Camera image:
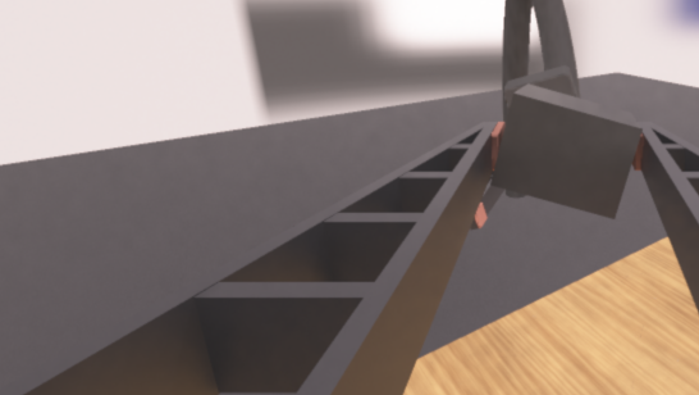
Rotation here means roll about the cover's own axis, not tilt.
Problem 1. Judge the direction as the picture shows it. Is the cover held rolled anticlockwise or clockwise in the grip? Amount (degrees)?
15 deg clockwise

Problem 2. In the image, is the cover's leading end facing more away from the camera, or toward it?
away

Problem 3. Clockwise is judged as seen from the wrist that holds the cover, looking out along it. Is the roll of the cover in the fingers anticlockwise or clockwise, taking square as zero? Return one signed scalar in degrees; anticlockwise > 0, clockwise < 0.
-15
